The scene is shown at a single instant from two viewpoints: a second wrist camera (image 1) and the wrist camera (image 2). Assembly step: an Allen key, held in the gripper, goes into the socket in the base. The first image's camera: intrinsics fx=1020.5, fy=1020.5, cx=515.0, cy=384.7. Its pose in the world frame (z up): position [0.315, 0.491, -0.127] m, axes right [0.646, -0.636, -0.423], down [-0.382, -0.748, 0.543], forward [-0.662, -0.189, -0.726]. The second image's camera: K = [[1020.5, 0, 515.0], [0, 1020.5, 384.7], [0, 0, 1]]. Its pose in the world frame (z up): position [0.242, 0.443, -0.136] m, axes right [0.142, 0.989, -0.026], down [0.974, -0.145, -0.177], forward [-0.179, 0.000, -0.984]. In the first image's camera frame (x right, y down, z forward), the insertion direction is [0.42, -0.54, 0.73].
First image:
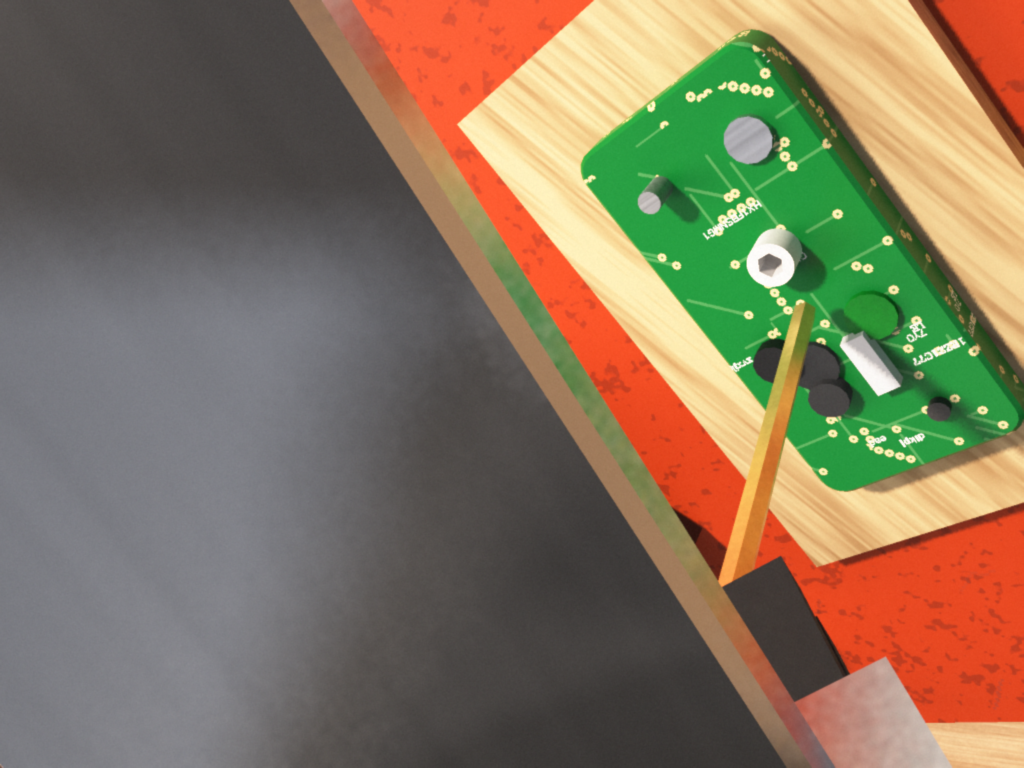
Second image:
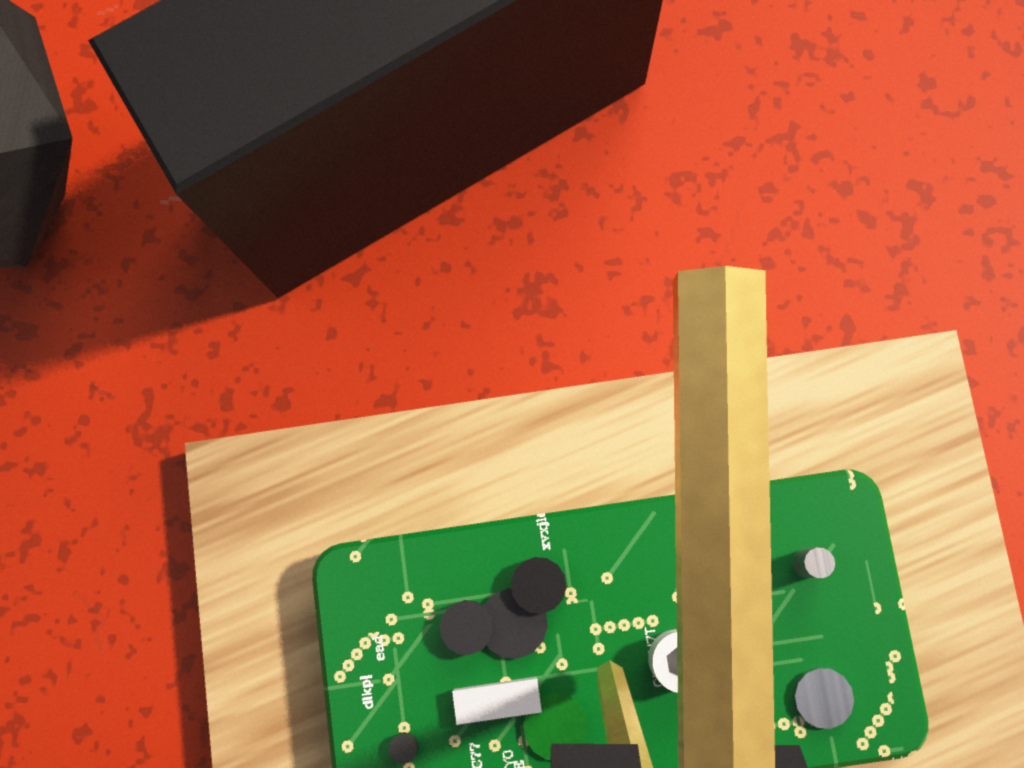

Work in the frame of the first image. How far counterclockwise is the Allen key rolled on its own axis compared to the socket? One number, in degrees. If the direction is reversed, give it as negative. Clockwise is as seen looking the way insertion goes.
-8
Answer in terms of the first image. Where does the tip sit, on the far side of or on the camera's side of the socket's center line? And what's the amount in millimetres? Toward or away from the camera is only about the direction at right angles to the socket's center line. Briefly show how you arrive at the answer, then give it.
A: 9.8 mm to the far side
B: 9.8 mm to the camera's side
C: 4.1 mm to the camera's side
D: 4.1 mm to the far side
Tip at x=805, y=311, socket at x=770, y=265
Gap along the axis ≈ 0.3 mm
Pushed straight in, it lands at x=805, y=310
Its miss has a component of 26.8 px away from the camera
Scale that way ≈ 6.59 px/mm
Offset = 26.8 / 6.59 = 4.1 mm
Answer: D
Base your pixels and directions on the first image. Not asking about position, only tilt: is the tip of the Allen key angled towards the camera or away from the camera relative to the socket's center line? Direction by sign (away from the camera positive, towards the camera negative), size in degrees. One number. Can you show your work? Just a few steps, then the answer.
If it were straight, the Allen key would be seen about 32° from end-on
It's seen about 29° from end-on
Its tail end leans 32 - 29 = 3° towards the camera, so its tip points away from the camera
Answer: 3
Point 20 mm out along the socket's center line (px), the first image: x=729, y=343
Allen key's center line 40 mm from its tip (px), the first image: x=756, y=496
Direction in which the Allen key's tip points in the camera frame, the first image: [0.34, -0.53, 0.77]
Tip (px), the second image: x=609, y=674
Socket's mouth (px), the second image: x=682, y=662
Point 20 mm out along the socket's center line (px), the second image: x=713, y=683
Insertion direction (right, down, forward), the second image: [0.03, 0.18, 0.98]
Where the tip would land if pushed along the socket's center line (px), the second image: x=609, y=674
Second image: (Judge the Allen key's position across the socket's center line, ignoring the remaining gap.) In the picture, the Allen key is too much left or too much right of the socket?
Too much left
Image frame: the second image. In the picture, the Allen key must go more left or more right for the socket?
More right
